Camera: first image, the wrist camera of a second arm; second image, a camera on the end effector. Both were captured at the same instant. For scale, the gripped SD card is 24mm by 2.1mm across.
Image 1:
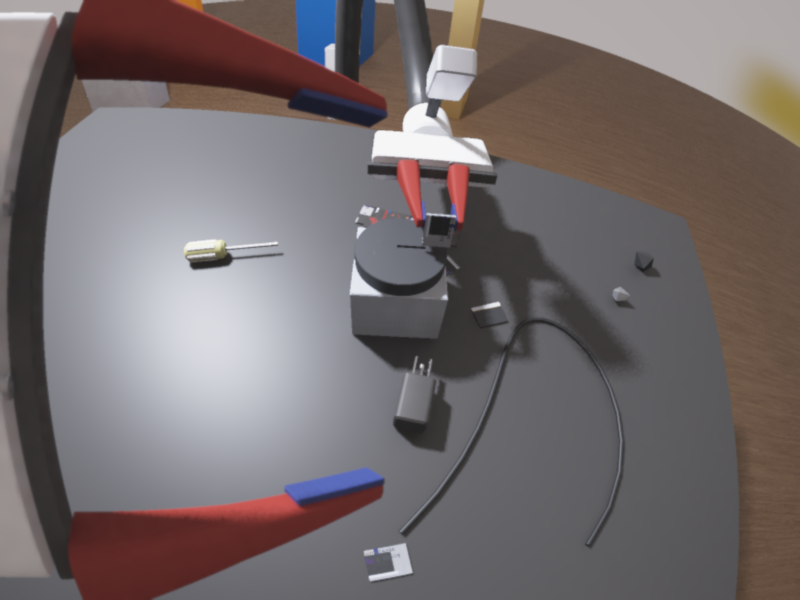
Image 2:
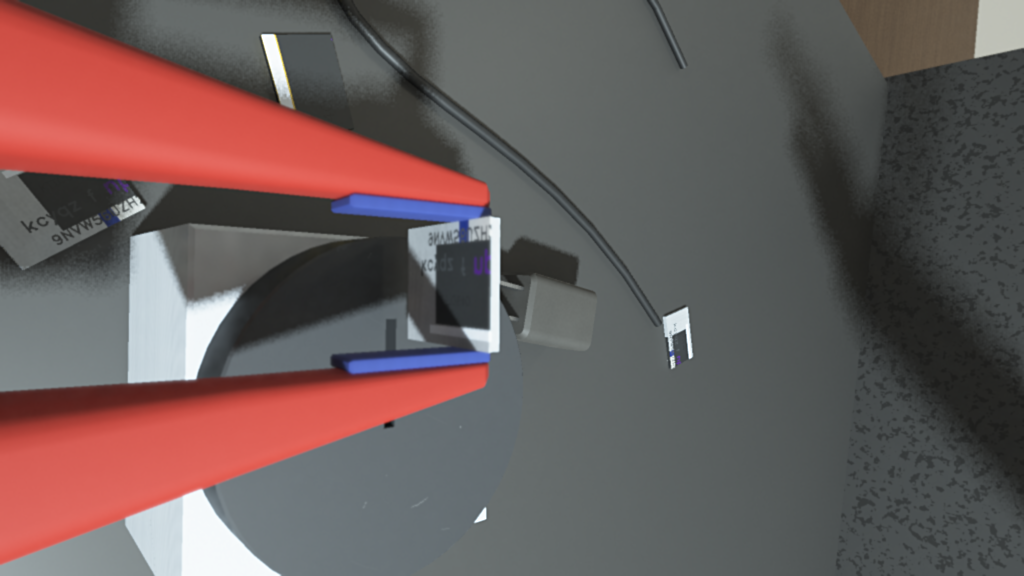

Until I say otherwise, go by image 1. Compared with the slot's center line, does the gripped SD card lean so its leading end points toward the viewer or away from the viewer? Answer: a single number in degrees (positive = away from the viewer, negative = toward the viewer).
-6
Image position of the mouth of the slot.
(411, 247)
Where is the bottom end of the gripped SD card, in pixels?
(435, 245)
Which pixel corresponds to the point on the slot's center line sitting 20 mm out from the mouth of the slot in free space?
(413, 230)
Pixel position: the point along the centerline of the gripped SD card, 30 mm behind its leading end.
(440, 217)
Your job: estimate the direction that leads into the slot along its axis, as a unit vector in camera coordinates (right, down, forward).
[-0.07, 0.60, 0.80]
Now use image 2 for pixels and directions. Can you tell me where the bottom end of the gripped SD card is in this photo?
(412, 284)
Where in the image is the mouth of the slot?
(390, 373)
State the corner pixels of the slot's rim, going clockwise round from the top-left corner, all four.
(385, 319), (396, 318), (394, 427), (383, 428)
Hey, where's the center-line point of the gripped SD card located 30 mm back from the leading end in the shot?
(488, 284)
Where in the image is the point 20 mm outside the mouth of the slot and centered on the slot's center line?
(442, 386)
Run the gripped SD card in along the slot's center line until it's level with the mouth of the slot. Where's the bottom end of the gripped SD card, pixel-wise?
(399, 283)
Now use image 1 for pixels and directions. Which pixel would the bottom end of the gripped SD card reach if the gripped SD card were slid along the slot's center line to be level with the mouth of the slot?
(435, 250)
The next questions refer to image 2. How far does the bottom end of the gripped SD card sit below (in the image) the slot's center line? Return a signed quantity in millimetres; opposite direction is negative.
-20.3
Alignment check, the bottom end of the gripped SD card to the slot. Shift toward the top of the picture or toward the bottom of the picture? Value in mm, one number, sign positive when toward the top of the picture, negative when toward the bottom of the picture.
-20.3
